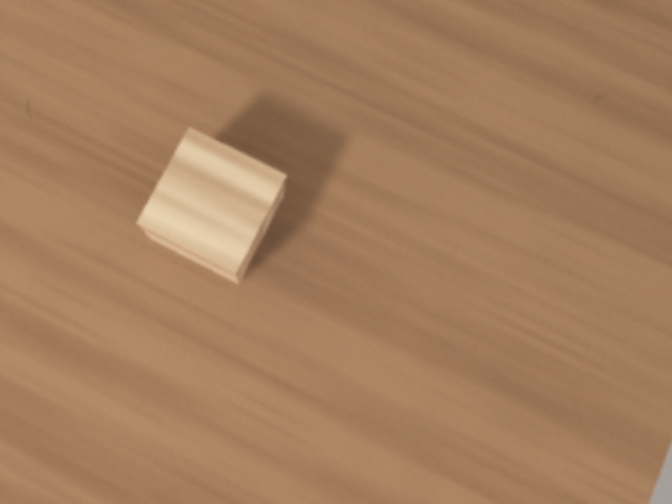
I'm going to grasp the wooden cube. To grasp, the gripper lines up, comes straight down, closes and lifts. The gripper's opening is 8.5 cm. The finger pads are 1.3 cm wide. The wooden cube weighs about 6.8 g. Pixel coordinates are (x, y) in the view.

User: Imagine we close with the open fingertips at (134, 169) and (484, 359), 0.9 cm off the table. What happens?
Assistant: It's held firmly, and lifts cleanly.
